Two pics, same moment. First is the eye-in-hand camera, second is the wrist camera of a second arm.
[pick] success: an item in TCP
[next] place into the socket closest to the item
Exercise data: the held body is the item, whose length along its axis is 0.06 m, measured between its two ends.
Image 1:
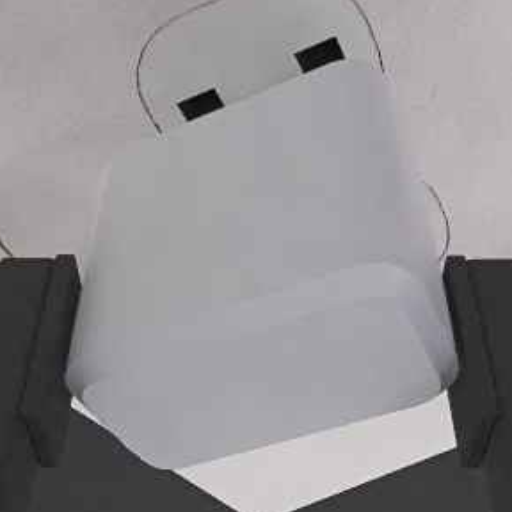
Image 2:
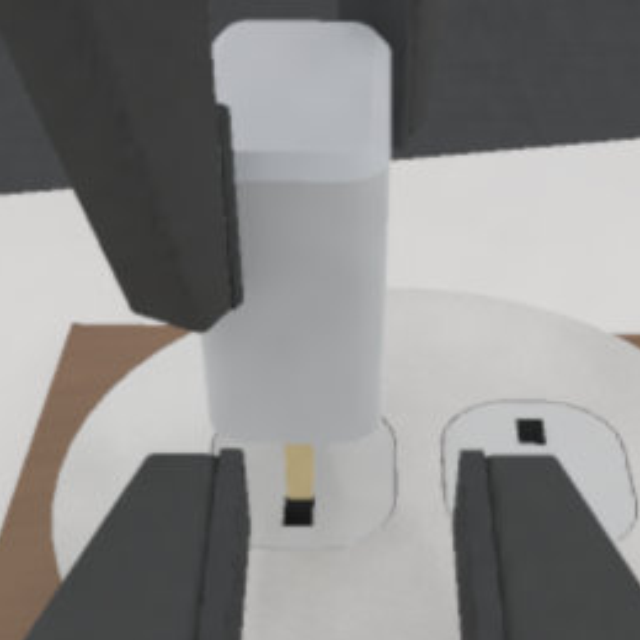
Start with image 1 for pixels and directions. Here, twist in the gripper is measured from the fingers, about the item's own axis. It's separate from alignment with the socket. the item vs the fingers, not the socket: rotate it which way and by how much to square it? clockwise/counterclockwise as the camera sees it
clockwise, 25°
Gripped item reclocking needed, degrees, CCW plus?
-25°
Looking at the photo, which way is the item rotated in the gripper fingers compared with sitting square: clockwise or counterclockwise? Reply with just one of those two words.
counterclockwise
